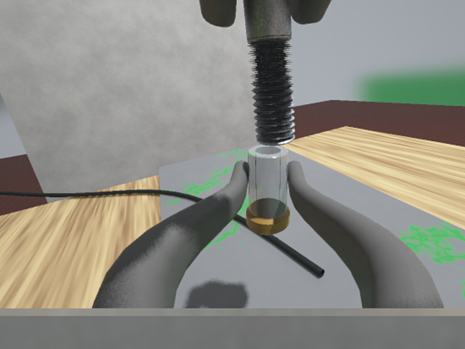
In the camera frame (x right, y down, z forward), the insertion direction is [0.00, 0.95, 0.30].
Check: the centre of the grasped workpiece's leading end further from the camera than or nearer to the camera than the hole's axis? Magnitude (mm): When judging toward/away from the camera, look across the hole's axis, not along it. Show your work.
Tip at [275, 139], hole at [268, 150]
Gap along the axis ≈ 15.3 mm
Pushed straight in, it lands at [275, 193]
Its miss has a component of 41.2 px nearer to the camera
Scale that way ≈ 1.11 px/mm
Offset = 41.2 / 1.11 = 37.1 mm
Answer: 37.1 mm nearer

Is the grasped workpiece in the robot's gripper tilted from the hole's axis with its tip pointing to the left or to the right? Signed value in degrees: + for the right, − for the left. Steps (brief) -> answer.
Tip at [275, 139]
20 mm back along its center line: [270, 54]
If it were straight, that would be at [276, 54]
The difference has a component of 6.5 px to the left
At about 4.48 px/mm, that's 6.5 / 4.48 = 1.5 mm
Its rear end leans asin(1.5 / 20) = 4° that way, so its tip points to the right
Answer: 4

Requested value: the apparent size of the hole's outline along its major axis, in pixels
25

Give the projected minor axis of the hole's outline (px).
8

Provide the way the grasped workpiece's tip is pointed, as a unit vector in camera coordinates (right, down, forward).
[0.07, 0.94, 0.35]

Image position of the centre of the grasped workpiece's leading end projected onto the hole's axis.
[268, 114]

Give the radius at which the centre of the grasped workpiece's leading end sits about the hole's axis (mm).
37.3
